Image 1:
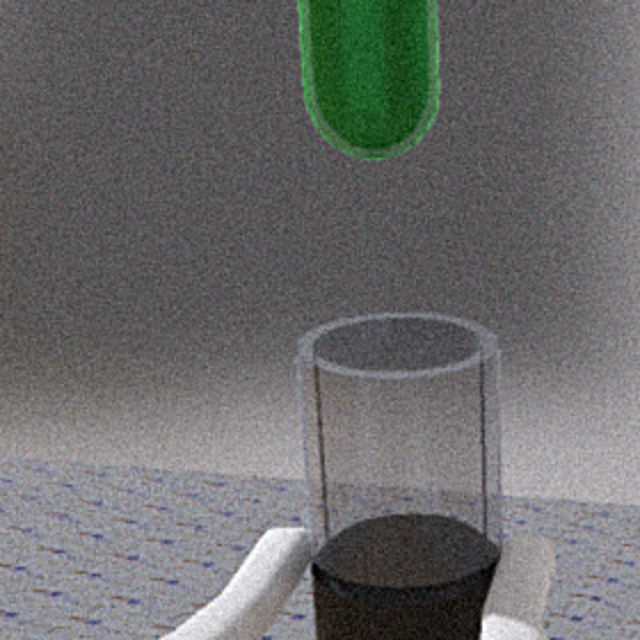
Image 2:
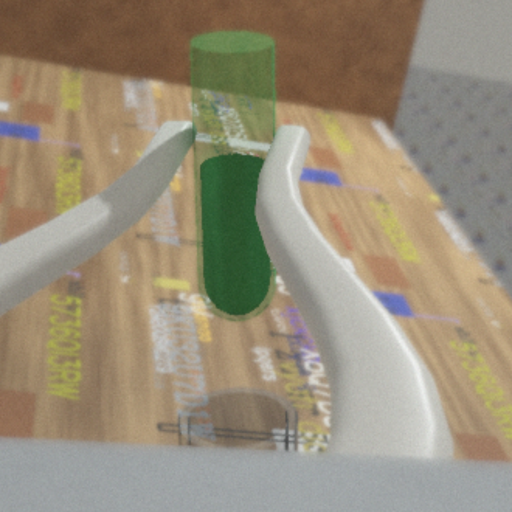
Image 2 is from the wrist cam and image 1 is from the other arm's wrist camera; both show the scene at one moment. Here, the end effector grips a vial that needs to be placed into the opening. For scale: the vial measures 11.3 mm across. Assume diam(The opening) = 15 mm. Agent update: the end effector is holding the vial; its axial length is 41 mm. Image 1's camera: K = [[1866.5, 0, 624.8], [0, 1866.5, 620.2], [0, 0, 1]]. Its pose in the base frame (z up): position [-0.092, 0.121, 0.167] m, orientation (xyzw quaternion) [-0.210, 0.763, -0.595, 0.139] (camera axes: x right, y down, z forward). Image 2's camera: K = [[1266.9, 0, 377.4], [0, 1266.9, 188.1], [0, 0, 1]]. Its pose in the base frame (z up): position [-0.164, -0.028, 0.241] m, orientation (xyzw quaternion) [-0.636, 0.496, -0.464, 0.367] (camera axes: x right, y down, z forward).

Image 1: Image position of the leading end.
[375, 157]
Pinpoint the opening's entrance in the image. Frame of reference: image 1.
[398, 343]
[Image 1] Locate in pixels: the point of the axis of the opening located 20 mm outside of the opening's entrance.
[388, 115]
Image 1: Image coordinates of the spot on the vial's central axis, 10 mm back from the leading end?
[369, 35]
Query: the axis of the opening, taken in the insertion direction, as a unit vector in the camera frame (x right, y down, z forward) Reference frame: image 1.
[-0.01, 0.89, 0.45]
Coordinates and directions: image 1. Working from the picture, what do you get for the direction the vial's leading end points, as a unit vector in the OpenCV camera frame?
[-0.01, 0.89, 0.45]
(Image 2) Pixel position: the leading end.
[237, 316]
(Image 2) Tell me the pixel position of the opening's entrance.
[238, 418]
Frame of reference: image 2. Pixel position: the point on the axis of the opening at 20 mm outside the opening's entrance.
[235, 298]
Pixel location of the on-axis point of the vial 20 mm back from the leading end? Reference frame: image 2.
[235, 189]
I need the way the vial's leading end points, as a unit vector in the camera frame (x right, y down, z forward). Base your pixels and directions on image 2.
[-0.02, 0.93, 0.37]
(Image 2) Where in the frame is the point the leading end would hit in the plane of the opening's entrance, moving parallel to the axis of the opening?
[239, 412]
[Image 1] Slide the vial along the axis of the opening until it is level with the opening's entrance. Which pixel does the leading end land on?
[384, 340]
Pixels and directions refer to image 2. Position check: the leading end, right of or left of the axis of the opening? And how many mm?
0 mm
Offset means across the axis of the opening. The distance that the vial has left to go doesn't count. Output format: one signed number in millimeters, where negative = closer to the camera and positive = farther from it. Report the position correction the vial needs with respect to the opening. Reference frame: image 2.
-1
